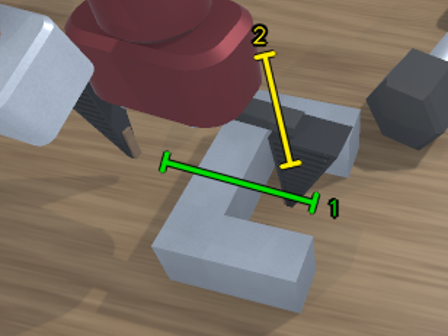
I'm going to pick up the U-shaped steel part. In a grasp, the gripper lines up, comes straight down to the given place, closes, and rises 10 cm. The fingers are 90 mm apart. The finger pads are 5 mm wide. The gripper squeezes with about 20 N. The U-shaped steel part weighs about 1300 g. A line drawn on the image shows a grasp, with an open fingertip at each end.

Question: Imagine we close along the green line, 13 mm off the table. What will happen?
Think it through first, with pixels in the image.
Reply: Open fingertips: [164, 161] and [314, 202]
Way in: clear.
The fingers overlap it by 19 mm from their tips.
Width at the pads: 24 mm
Once gripped, the pads press on it head-on.
Weight: about 1300 g
Center of mass: [258, 186], 16 mm horizontally from the middle of where it's gripped
The pads can hold that.
Answer: It's held firmly, and lifts cleanly.
